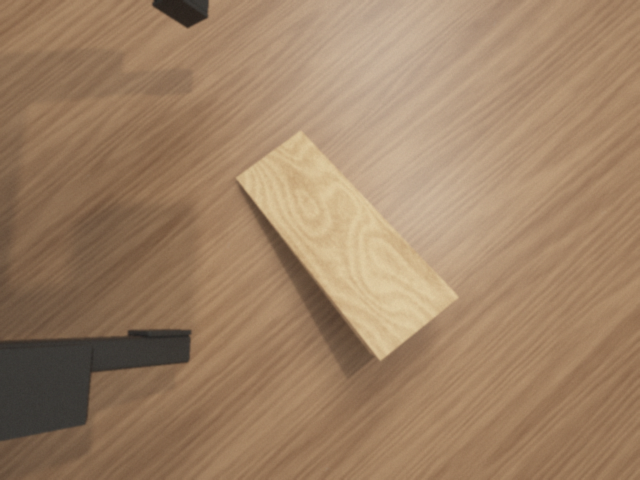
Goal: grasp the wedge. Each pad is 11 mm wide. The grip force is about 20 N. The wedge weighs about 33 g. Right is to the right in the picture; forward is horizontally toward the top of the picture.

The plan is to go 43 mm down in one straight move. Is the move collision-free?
No.
